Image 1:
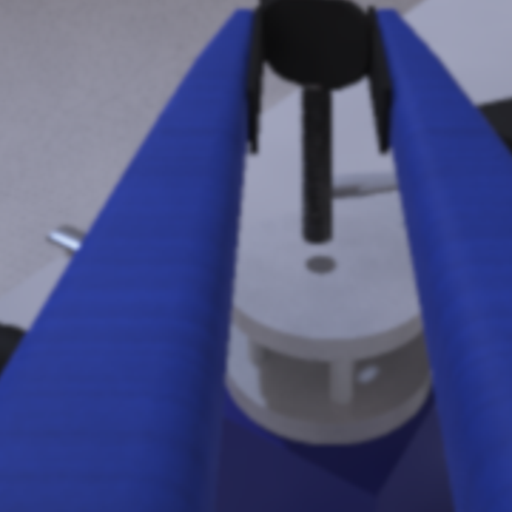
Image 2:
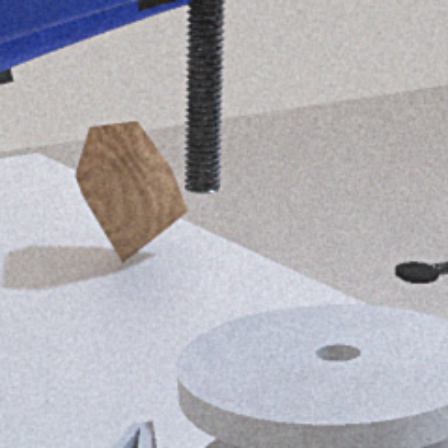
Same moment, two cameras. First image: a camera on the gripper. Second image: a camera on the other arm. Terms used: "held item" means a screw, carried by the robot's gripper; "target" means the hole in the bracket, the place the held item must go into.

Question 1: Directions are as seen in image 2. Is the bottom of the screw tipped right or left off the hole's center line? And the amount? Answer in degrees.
5° left
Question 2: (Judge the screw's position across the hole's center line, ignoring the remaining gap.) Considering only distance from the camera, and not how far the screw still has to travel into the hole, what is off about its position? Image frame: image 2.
It is too far from the camera
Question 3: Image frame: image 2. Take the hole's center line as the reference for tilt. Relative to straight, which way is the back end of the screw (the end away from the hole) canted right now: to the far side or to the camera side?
Camera side
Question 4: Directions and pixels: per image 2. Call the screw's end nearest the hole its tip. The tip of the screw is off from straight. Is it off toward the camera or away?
away
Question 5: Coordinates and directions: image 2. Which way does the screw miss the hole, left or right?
left
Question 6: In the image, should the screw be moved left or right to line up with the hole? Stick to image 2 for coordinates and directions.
Right
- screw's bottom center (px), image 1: [317, 238]
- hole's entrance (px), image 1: [321, 264]
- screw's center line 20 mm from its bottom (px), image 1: [316, 136]
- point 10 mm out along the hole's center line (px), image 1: [321, 225]
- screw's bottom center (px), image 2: [202, 189]
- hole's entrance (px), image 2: [337, 352]
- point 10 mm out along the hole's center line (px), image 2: [337, 292]
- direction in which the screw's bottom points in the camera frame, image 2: [-0.01, 0.86, 0.50]
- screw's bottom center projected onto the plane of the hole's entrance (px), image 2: [211, 325]
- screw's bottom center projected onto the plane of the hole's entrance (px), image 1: [316, 342]
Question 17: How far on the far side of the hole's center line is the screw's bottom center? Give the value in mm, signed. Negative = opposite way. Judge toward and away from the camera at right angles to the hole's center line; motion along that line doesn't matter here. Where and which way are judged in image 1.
-25.8
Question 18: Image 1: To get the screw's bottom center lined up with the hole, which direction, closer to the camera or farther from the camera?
farther
